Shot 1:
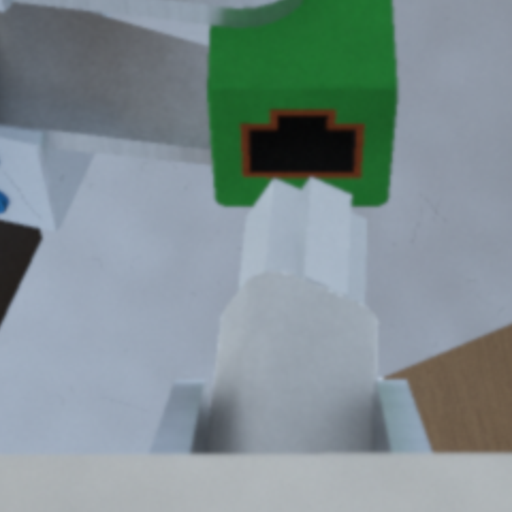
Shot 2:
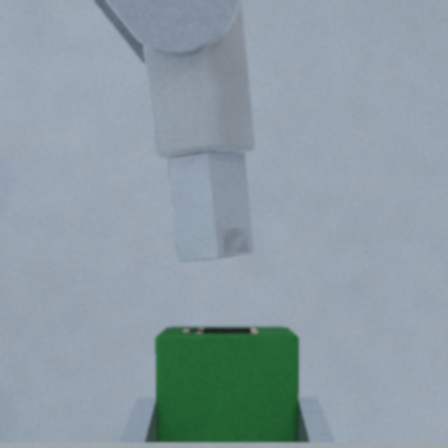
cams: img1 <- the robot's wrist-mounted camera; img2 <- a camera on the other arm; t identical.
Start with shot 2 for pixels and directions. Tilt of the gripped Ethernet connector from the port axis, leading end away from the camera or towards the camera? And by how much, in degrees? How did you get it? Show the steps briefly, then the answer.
Leading end at (217, 257)
20 mm back along its center line: (203, 119)
If it were straight, that would be at (217, 119)
The difference has a component of 1.4 px towards the camera
At about 1.23 px/mm, that's 1.4 / 1.23 = 1.1 mm
Its tail end leans asin(1.1 / 20) = 3° that way, so its leading end points away from the camera
=> 3 degrees away

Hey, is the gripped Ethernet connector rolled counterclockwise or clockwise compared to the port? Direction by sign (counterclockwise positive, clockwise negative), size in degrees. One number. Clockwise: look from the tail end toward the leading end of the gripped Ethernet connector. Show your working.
Across its leading end, its midline runs from (192, 259) to (243, 255)
Matched to the port, that would run from (188, 260) to (246, 254)
So it's rolled about 28° clockwise
=> -28

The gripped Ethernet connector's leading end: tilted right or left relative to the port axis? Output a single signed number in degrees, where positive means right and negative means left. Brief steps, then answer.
Leading end at (217, 257)
20 mm back along its center line: (203, 119)
If it were straight, that would be at (217, 119)
The difference has a component of 13.9 px left
At about 6.8 px/mm, that's 13.9 / 6.8 = 2.0 mm
Its tail end leans asin(2.0 / 20) = 6° that way, so its leading end points right
=> 6
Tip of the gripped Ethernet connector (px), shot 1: (307, 216)
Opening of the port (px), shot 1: (302, 150)
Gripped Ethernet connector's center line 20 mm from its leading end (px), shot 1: (297, 354)
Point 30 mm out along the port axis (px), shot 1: (304, 367)
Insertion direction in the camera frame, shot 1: [-0.01, -0.85, 0.53]
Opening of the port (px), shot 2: (227, 330)
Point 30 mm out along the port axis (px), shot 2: (227, 126)
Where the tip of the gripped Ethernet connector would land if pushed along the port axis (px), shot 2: (217, 330)
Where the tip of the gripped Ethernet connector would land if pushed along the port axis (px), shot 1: (306, 142)
